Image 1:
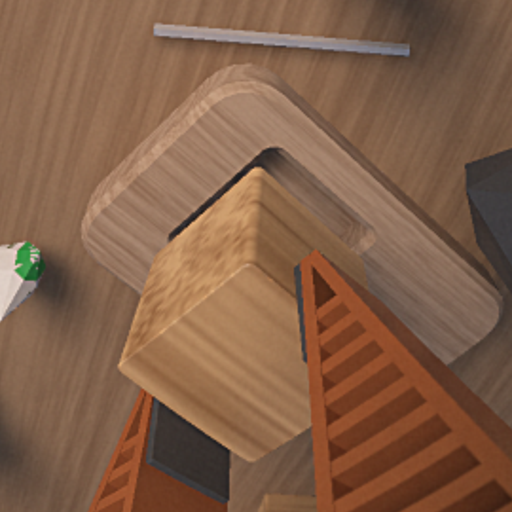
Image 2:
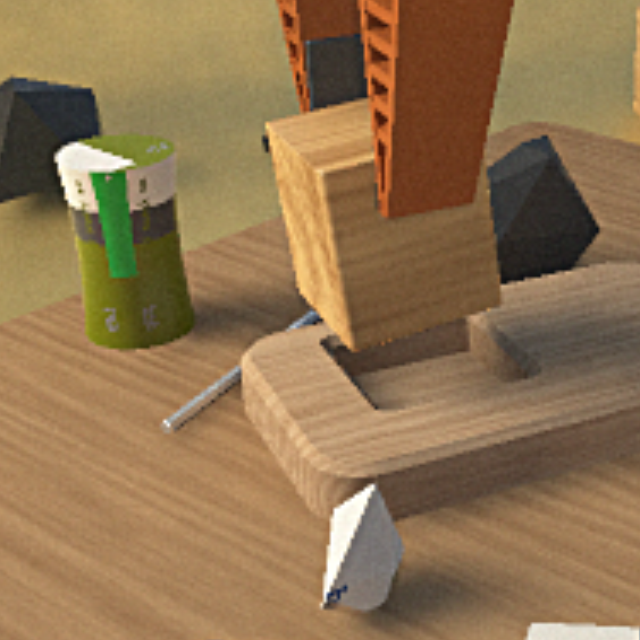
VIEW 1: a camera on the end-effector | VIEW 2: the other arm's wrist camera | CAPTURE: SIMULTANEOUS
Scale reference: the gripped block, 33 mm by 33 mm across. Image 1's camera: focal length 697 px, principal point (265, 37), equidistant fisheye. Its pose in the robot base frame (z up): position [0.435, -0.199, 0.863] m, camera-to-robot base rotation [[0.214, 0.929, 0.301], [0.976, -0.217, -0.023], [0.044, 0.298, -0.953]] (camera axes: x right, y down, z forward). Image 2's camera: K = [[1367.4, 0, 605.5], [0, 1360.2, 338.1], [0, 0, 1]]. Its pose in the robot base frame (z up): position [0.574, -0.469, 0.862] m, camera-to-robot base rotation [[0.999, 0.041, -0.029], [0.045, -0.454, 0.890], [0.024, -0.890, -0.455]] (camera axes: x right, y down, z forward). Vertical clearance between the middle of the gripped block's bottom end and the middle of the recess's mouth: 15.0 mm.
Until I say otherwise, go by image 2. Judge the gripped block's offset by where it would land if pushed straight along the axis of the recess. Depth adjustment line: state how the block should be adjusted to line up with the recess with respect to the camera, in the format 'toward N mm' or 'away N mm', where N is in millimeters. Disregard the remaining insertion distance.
away 1.9 mm
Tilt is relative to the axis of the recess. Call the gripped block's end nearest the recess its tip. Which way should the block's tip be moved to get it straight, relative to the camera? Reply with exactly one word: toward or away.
toward
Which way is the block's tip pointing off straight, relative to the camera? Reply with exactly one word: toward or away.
away
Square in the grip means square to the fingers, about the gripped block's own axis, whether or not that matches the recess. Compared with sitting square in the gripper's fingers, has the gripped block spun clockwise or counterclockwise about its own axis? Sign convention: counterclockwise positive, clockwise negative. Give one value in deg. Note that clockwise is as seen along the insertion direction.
0
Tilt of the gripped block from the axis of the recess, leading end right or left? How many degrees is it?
right, 6°
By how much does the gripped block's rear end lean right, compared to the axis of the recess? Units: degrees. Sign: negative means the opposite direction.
-6
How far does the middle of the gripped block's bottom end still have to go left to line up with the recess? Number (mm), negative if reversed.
-5.7
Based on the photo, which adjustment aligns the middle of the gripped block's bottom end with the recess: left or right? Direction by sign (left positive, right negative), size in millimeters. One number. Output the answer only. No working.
-5.7
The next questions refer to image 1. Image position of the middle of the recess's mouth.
(273, 240)
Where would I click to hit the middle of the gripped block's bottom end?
(258, 262)
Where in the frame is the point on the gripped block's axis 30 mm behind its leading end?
(252, 347)
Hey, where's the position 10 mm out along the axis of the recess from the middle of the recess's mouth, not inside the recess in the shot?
(275, 264)
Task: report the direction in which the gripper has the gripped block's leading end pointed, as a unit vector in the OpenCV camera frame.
[0.03, -0.23, 0.97]
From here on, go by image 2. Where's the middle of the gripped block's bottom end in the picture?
(399, 297)
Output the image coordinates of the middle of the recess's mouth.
(429, 355)
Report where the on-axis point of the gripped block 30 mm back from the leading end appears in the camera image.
(377, 163)
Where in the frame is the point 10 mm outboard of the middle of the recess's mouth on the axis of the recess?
(427, 313)
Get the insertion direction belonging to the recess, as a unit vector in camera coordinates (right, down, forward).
[-0.02, 0.89, 0.46]
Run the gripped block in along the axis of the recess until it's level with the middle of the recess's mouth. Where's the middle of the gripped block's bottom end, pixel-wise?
(402, 360)
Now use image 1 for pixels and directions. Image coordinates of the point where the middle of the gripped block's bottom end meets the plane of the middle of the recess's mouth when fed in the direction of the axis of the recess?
(256, 224)
